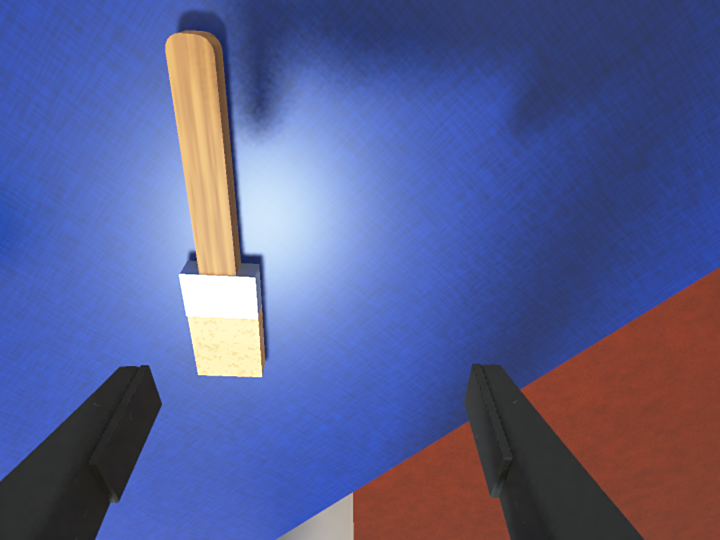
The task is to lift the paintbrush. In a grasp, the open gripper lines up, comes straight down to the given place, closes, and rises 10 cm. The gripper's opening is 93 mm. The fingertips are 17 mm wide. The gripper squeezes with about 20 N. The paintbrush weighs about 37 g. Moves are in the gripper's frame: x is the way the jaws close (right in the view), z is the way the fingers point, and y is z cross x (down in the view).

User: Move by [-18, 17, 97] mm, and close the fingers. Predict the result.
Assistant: A finger hits the paintbrush on the way in.

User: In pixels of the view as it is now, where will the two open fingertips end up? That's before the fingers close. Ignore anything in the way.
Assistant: [199, 259] and [384, 260]
